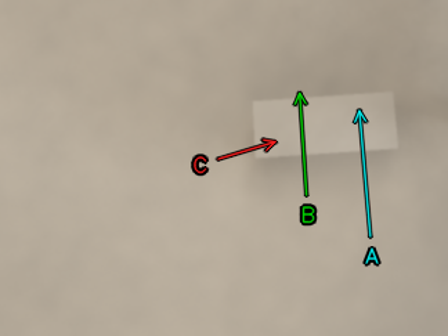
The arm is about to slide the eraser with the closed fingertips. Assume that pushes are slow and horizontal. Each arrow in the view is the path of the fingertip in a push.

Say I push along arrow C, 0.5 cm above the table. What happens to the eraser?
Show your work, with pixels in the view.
The push goes from (218, 159) to (275, 141).
In the view, it goes mostly right.
The center of mass is at (324, 125).
The push's line passes through the center of mass.
Pushing right, through the center of mass, slides it with almost no turn.
Answer: It slides along with almost no turn.
